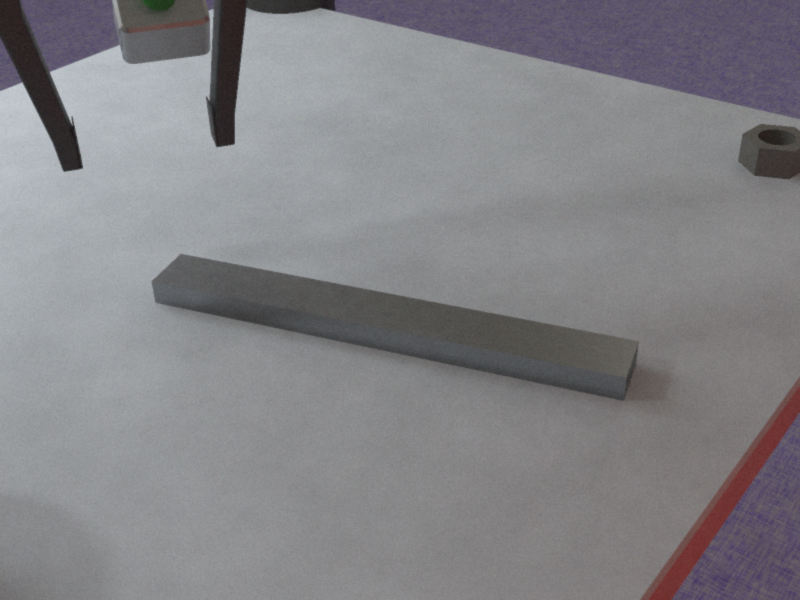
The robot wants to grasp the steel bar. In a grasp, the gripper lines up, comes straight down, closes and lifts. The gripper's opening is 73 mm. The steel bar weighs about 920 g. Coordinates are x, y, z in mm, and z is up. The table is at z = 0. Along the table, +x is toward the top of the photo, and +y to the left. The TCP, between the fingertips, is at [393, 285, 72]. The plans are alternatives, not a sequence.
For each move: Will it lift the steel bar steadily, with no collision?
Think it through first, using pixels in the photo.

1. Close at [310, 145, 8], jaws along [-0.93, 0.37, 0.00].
Open fingertips: [375, 362] and [426, 287]
Their height above the table: 8 mm
Way in: clear.
The fingers overlap it by 6 mm from their tips.
Width at the pads: 30 mm
Once gripped, the pads press on it head-on.
Weight: about 920 g
Center of mass: [382, 320], 11 mm horizontally from the middle of where it's gripped
The pads can hold that.
Answer: Yes.

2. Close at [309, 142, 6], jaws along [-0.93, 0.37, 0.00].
Open fingertips: [381, 367] and [432, 292]
Their height above the table: 6 mm
Way in: clear.
The fingers overlap it by 9 mm from their tips.
Width at the pads: 31 mm
Once gripped, the pads press on it head-on.
Weight: about 920 g
Center of mass: [382, 320], 15 mm horizontally from the middle of where it's gripped
The pads can hold that.
Answer: Yes.

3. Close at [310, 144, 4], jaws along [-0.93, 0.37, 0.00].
Open fingertips: [377, 368] and [428, 293]
Their height above the table: 4 mm
Way in: clear.
The fingers overlap it by 10 mm from their tips.
Width at the pads: 31 mm
Once gripped, the pads press on it head-on.
Weight: about 920 g
Center of mass: [382, 320], 12 mm horizontally from the middle of where it's gripped
The pads can hold that.
Answer: Yes.

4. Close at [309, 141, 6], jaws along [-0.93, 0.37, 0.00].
Open fingertips: [383, 367] and [433, 292]
Their height above the table: 6 mm
Way in: clear.
The fingers overlap it by 8 mm from their tips.
Width at the pads: 31 mm
Once gripped, the pads press on it head-on.
Weight: about 920 g
Center of mass: [382, 320], 16 mm horizontally from the middle of where it's gripped
The pads can hold that.
Answer: Yes.
